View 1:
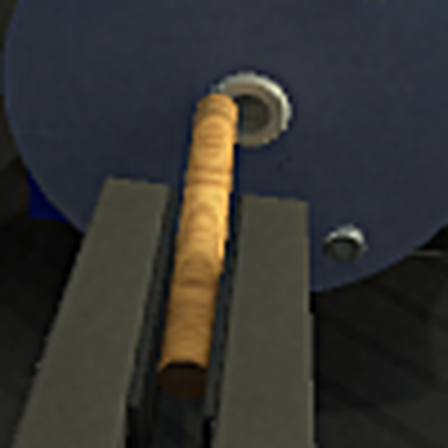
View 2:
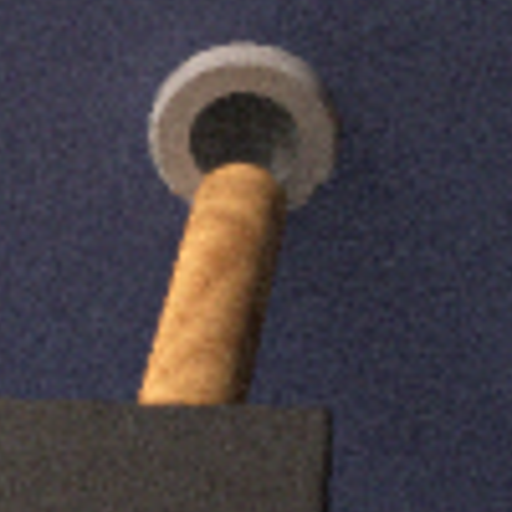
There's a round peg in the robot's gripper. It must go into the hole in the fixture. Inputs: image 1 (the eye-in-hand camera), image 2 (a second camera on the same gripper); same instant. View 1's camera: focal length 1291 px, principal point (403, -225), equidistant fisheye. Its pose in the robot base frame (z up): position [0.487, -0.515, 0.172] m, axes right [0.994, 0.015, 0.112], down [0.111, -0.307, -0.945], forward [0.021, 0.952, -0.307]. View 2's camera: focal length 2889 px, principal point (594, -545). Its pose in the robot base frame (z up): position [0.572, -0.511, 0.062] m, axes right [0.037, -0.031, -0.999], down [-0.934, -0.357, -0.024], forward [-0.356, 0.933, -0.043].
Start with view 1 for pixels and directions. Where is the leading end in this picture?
(216, 111)
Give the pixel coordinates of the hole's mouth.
(247, 114)
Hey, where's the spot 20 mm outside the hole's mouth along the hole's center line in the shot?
(235, 202)
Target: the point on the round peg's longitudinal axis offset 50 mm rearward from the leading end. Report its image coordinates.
(188, 354)
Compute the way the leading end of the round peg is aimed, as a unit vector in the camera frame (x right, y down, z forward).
[-0.07, -0.27, 0.96]
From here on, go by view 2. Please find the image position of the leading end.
(241, 206)
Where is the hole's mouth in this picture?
(244, 141)
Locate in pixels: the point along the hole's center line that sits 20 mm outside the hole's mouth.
(212, 350)
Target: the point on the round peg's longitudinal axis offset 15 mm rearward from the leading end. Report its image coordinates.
(204, 355)
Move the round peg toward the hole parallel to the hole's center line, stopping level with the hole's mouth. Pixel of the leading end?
(242, 203)
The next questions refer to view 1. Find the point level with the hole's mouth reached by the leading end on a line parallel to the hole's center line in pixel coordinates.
(217, 110)
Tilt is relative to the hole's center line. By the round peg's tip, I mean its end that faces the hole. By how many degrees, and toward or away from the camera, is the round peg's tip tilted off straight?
3 degrees, away from the camera.
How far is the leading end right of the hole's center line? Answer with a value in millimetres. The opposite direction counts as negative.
-4.1
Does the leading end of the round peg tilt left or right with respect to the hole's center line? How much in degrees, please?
left, 1°
